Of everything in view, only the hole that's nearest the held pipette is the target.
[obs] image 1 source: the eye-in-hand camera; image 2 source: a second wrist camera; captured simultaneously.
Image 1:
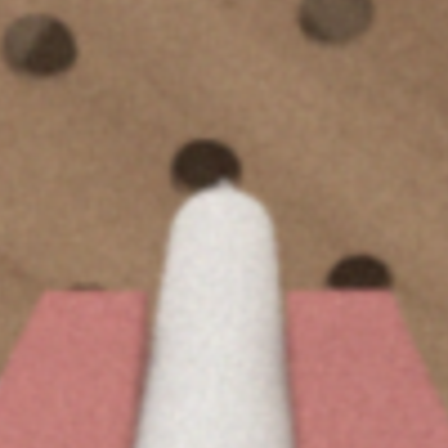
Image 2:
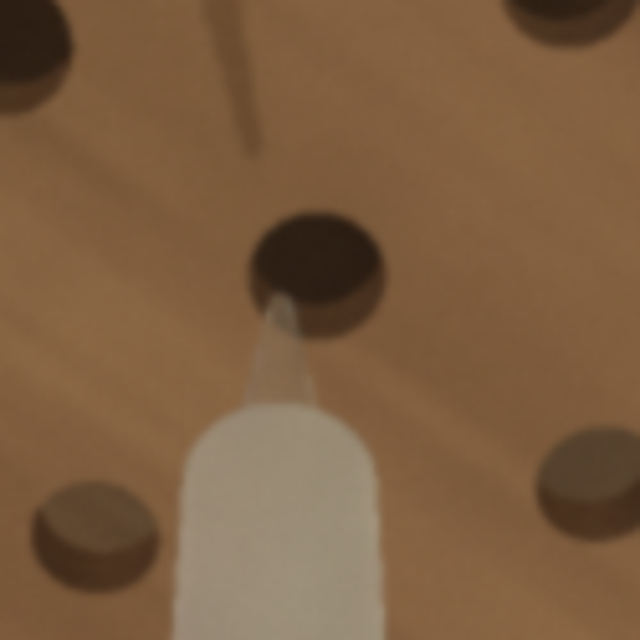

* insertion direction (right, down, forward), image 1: [0.00, -0.40, 0.91]
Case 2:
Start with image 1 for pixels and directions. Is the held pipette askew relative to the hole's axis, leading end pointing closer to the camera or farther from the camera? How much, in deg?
farther, 5°
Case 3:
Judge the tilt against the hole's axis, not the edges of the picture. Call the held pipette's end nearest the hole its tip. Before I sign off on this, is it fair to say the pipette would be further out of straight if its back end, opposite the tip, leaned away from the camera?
No
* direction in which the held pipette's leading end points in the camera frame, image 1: [0.00, -0.32, 0.95]
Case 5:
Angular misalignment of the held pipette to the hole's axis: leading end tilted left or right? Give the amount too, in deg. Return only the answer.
0°
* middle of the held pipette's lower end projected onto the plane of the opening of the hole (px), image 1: (224, 173)
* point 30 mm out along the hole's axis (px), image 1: (198, 294)
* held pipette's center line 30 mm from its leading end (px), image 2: (278, 630)
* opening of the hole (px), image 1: (205, 173)
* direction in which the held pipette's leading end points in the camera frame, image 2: [0.00, -0.61, 0.80]
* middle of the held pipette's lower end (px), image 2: (280, 301)
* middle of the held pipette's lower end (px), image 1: (224, 185)
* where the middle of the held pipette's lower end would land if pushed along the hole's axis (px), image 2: (281, 276)
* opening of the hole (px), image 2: (316, 277)
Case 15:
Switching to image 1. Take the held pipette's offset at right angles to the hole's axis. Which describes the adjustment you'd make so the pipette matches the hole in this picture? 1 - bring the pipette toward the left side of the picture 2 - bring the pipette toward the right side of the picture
1
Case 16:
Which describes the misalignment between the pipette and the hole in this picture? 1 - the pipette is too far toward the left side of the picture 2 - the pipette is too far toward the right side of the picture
2
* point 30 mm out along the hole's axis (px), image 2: (322, 542)
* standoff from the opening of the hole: 4 mm
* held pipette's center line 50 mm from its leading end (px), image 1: (217, 386)
